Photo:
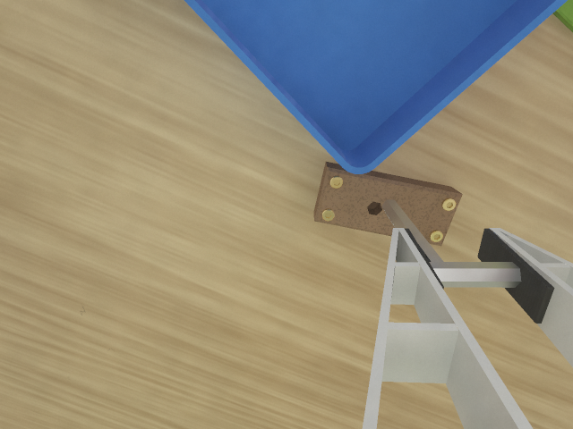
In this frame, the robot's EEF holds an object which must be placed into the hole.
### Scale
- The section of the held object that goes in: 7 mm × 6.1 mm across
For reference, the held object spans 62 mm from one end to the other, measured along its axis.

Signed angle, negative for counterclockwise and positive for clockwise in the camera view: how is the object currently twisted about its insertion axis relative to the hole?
-13°
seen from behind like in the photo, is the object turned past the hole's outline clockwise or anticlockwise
anticlockwise
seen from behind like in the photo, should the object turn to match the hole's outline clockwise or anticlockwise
clockwise
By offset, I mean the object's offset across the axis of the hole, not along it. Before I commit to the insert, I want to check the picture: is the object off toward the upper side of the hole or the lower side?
It's off toward the upper side in the picture.
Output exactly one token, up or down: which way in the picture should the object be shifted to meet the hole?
down
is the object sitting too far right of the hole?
yes
